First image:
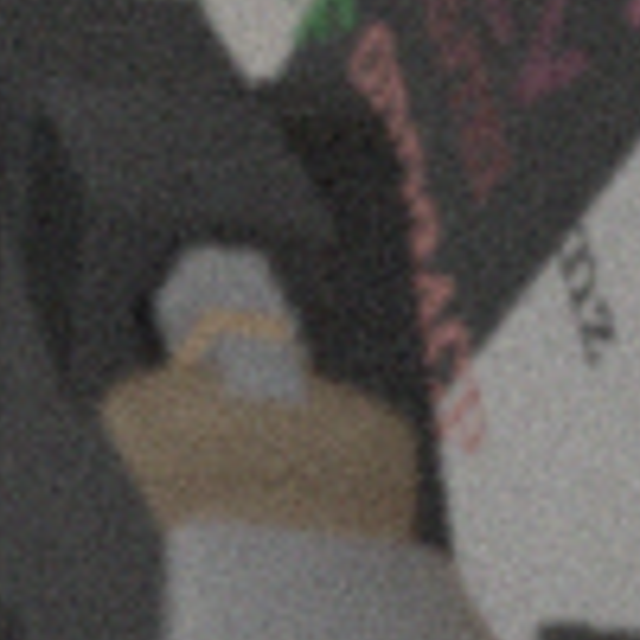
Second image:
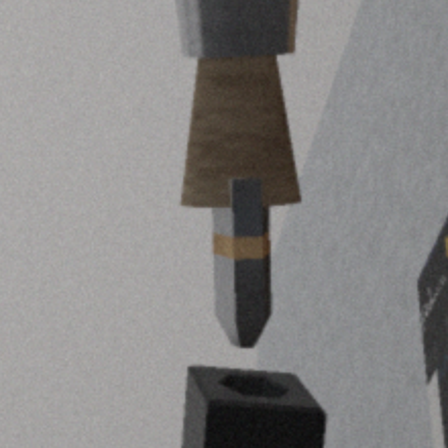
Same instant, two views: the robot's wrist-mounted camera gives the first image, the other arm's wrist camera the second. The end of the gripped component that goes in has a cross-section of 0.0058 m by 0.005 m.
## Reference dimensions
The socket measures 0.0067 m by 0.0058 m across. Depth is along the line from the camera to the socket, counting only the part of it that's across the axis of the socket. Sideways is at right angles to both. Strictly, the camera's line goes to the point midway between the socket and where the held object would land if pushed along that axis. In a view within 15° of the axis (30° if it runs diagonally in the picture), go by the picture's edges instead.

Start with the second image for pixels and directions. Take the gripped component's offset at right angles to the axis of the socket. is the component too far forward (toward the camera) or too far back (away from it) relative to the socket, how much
too far back, 3.3 mm
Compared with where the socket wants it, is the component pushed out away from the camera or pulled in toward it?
Pushed out
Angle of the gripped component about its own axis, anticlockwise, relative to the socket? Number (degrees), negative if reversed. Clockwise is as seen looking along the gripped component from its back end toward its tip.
2
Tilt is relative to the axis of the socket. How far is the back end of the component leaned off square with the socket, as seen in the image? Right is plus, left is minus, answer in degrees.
-5°
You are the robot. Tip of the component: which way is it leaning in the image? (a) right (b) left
a
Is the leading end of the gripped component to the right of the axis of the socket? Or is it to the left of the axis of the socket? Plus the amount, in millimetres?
left, 1.3 mm
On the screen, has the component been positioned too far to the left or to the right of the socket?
It has been positioned too far to the left.
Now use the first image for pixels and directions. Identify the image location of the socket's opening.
(204, 323)
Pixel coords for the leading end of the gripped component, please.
(216, 276)
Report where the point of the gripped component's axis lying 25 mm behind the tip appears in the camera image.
(289, 540)
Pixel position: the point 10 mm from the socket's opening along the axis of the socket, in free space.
(252, 423)
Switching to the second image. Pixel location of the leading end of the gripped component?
(244, 344)
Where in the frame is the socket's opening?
(254, 385)
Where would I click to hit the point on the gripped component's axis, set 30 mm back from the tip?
(237, 60)
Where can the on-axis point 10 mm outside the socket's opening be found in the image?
(261, 290)
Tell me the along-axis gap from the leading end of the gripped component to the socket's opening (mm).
3.1 mm
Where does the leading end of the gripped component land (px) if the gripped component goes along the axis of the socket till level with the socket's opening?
(241, 372)
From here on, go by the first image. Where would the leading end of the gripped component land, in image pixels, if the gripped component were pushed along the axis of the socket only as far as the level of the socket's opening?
(202, 248)
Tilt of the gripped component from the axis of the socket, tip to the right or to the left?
right
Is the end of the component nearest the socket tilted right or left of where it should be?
right
